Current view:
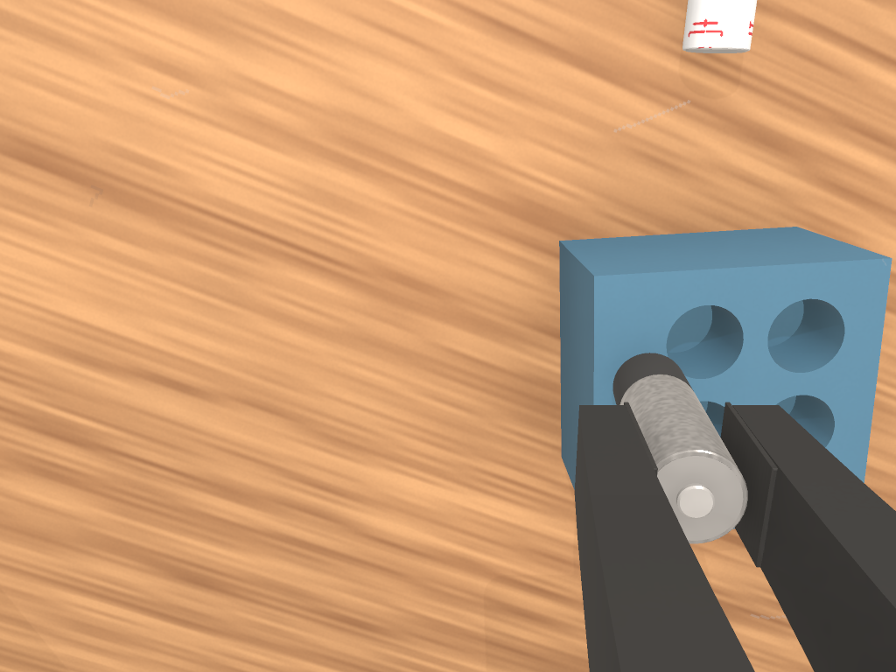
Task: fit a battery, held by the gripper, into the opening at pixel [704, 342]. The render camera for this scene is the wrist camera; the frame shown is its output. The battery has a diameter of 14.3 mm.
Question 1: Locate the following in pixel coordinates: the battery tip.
[648, 386]
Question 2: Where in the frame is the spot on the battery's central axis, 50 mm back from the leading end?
[694, 498]
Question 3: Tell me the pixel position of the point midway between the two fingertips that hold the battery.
[671, 446]
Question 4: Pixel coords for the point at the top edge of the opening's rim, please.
[708, 305]
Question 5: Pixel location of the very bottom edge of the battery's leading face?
[646, 419]
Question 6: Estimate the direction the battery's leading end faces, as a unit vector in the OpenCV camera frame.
[0.13, -0.25, 0.96]
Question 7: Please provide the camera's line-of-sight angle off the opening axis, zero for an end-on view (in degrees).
27 degrees
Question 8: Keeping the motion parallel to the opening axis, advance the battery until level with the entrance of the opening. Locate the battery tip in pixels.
[644, 380]
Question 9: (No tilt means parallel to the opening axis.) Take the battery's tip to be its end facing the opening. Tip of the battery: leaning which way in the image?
Right
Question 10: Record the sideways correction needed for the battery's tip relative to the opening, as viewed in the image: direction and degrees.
Left, 9°
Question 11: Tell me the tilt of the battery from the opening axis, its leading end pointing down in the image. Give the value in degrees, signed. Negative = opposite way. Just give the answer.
3
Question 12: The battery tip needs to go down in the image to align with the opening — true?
no
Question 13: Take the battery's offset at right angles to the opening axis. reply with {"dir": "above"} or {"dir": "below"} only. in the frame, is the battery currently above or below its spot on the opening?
{"dir": "below"}
